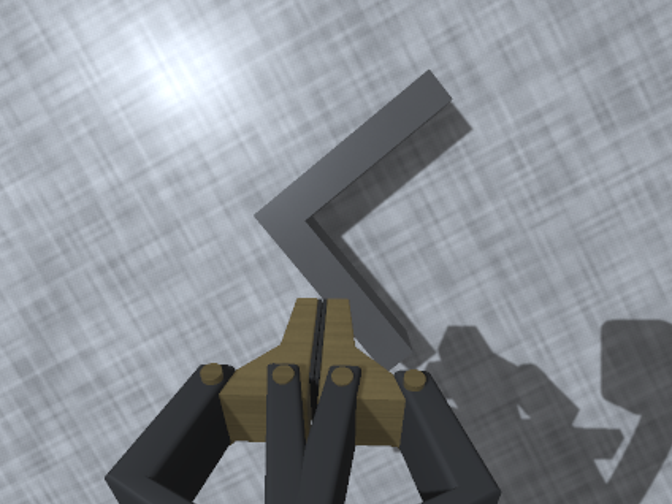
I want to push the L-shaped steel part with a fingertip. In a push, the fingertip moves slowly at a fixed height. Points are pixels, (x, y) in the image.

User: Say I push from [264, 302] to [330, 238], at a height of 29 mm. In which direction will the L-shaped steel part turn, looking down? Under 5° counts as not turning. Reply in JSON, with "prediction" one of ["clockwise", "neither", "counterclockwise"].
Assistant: {"prediction": "neither"}
